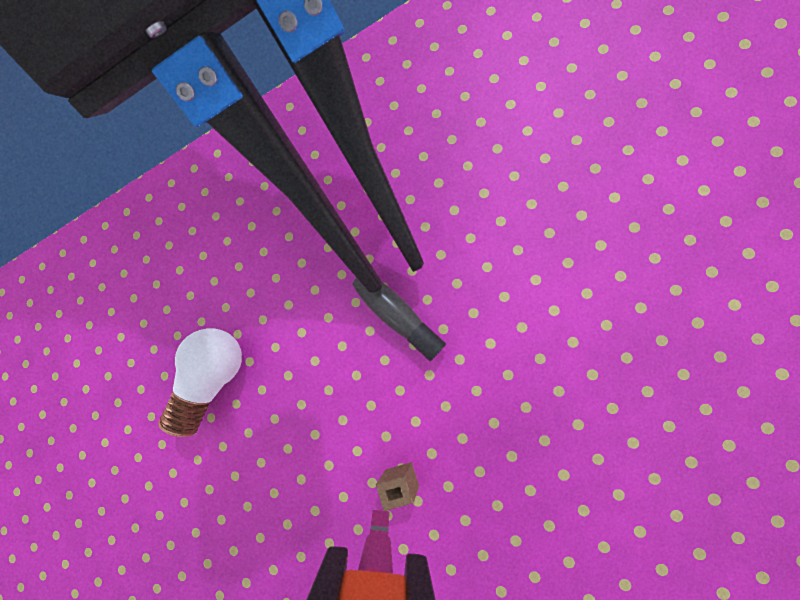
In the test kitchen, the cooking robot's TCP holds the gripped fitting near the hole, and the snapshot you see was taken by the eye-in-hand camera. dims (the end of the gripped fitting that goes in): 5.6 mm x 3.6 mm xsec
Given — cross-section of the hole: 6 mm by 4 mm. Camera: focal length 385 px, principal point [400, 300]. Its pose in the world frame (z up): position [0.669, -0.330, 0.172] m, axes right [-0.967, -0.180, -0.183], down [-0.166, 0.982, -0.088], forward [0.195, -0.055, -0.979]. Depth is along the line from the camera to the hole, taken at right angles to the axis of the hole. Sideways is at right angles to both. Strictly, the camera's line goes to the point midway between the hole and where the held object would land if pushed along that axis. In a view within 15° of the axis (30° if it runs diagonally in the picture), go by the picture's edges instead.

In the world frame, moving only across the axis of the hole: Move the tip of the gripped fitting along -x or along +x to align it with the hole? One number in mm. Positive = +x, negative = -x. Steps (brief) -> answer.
Move right ≈ 0.9 mm, along [-0.96, 0.28, 0.00]
Move to the far side ≈ 1.8 mm, along [0.28, 0.96, 0.00]
x: 0.9 × -0.96 + 1.8 × 0.28 = -0.4 mm
Final answer: -0.4

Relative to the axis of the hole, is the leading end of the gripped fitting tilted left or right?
left

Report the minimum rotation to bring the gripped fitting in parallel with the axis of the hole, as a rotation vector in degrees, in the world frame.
[6, 11, 0]

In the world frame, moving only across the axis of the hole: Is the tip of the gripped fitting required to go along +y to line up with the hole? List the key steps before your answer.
Move right ≈ 0.9 mm, along [-0.96, 0.28, 0.00]
Move to the far side ≈ 1.8 mm, along [0.28, 0.96, 0.00]
y: 0.9 × 0.28 + 1.8 × 0.96 = 2.0 mm
Final answer: yes

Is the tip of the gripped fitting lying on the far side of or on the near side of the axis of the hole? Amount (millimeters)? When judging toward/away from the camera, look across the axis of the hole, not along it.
near side, 1.8 mm

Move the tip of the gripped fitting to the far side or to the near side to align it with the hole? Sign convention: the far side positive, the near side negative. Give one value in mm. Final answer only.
+1.8

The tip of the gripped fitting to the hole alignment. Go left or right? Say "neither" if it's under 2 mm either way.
neither

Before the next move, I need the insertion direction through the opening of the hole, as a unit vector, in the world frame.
[0.00, 0.00, -1.00]

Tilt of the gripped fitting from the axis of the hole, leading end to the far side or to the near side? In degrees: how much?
near side, 3°

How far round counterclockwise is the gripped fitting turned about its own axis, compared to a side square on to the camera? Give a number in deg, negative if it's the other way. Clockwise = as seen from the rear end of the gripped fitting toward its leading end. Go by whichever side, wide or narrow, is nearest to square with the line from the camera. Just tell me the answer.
0

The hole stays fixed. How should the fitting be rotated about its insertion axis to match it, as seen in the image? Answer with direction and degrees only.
counterclockwise 25 degrees

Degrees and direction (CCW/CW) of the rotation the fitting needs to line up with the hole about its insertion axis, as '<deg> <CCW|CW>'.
25 CCW
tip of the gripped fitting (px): [380, 515]
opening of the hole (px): [394, 494]
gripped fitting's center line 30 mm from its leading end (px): [373, 587]
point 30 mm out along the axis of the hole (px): [375, 532]
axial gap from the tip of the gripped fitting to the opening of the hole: 22.7 mm
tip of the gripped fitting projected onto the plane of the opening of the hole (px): [394, 488]
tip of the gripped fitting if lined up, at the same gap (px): [380, 521]
